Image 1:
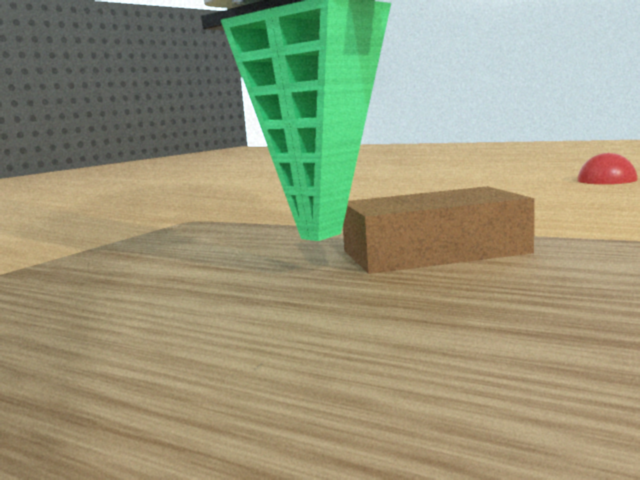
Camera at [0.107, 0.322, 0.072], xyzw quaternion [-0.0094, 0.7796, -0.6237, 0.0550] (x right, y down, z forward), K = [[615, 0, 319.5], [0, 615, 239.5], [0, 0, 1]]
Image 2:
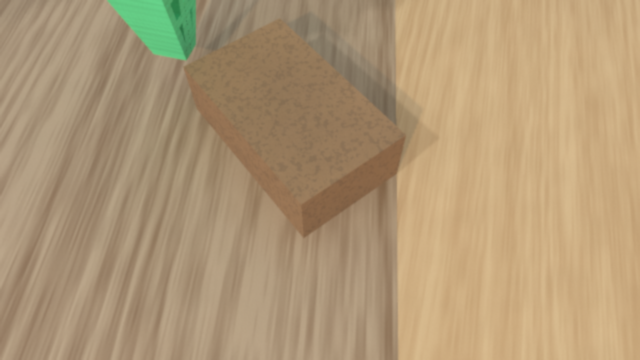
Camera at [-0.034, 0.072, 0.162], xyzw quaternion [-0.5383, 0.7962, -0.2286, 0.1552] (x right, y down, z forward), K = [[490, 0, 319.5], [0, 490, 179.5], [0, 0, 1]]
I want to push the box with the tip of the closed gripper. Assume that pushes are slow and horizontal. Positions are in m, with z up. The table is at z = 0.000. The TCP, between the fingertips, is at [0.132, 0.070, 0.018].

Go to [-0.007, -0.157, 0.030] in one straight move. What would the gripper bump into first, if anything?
The box
